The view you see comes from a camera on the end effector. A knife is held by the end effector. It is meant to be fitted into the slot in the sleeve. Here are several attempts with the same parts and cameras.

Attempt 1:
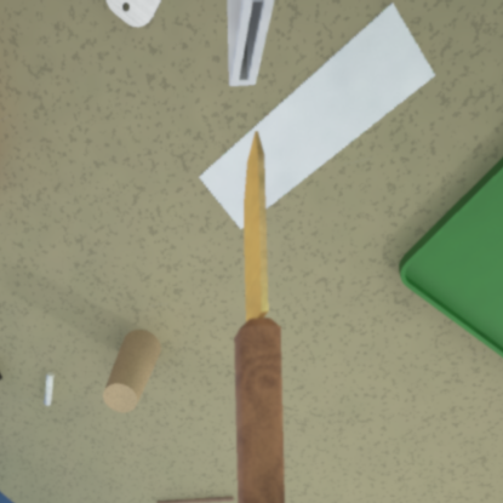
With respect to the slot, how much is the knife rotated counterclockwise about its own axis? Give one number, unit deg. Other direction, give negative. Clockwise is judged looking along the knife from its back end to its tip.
0
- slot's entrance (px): (250, 45)

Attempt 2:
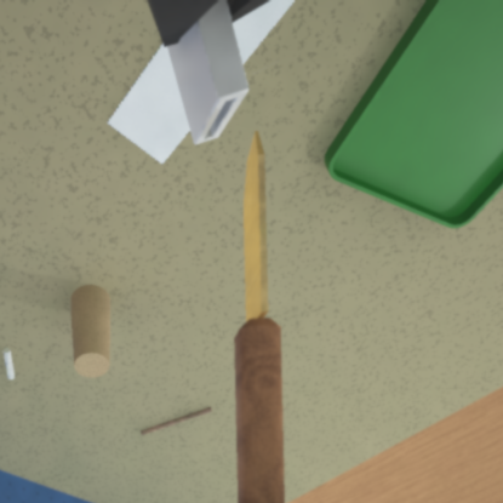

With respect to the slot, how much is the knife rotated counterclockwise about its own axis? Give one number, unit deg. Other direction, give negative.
5
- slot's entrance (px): (218, 121)
